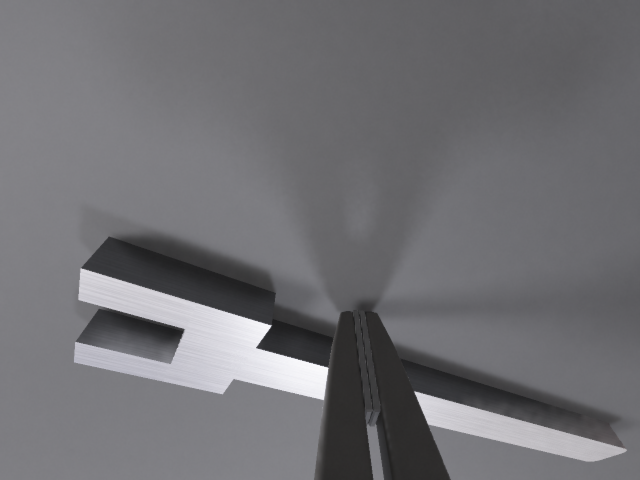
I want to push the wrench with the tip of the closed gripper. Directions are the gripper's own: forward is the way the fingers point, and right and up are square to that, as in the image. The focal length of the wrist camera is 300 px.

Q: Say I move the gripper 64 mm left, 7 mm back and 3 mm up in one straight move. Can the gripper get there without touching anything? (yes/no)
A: no

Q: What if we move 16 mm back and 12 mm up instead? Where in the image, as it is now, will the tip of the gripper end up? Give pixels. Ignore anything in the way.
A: (367, 337)

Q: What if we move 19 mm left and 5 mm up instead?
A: (306, 309)

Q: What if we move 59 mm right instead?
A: (508, 320)

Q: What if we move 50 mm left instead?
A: (223, 316)
